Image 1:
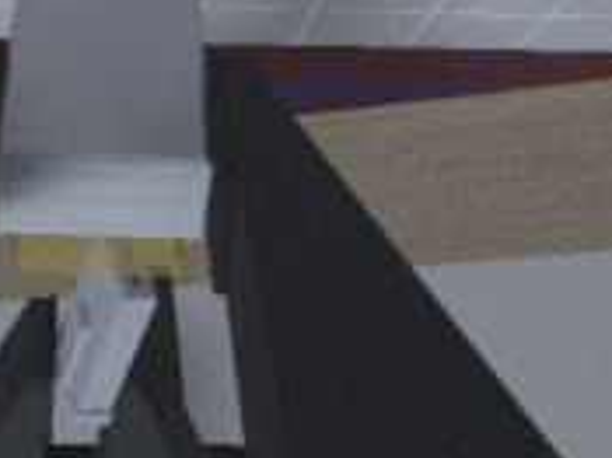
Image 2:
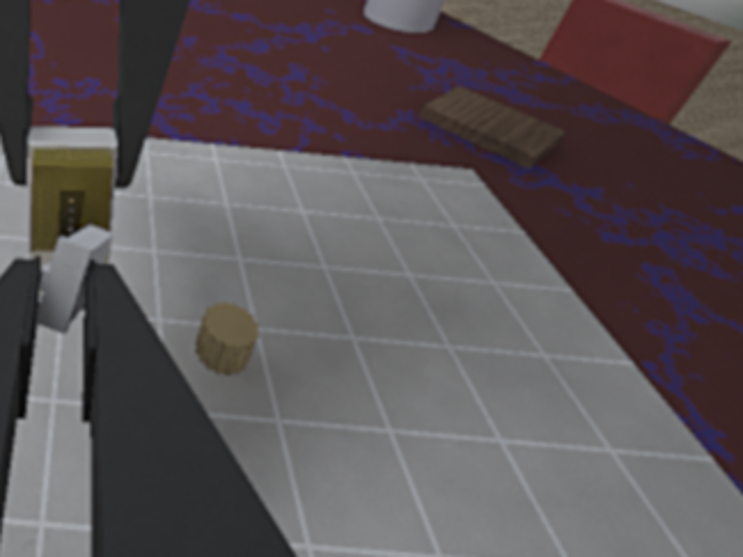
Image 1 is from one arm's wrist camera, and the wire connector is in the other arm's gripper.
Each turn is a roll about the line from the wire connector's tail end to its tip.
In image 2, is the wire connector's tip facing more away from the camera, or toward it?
away
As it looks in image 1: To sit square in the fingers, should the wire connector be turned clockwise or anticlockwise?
clockwise
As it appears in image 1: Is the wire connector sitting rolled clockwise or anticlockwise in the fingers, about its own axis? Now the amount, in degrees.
anticlockwise, 13 deg
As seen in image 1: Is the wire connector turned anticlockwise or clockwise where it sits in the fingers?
anticlockwise
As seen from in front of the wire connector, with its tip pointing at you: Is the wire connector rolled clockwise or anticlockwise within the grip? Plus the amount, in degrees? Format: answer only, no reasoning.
anticlockwise, 13 deg
